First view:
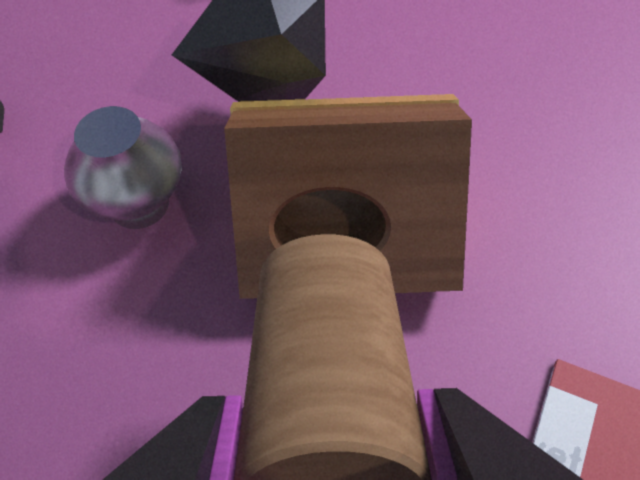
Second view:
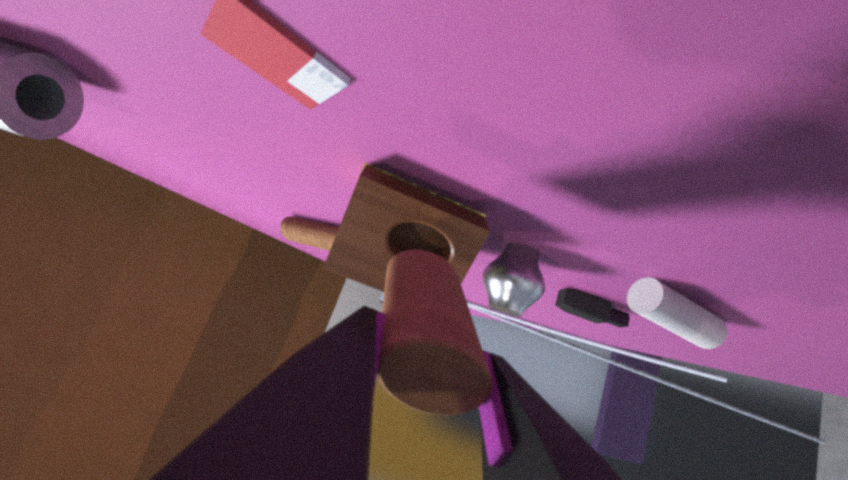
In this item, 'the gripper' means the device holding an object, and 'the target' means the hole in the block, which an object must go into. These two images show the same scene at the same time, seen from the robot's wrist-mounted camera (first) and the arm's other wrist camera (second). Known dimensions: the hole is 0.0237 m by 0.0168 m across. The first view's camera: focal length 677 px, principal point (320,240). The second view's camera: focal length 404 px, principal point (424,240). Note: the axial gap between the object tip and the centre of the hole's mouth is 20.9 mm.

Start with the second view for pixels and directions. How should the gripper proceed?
Tilt the object's rear end 2° left and 5° away from the camera, pivoting on its tip. Shift the object 0.0013 m left and 0.0006 m toward the camera. Then guide it straight in.
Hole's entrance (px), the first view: (330,229)
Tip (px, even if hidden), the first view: (325,272)
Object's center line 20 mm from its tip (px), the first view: (327,338)
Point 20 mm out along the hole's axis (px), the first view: (332,270)
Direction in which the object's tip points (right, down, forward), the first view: [-0.01, -0.47, 0.88]
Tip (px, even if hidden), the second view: (423,275)
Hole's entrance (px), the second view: (419,247)
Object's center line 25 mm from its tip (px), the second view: (427,314)
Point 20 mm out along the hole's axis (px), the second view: (419,272)
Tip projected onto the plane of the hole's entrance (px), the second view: (423,248)
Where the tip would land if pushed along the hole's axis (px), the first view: (323,229)
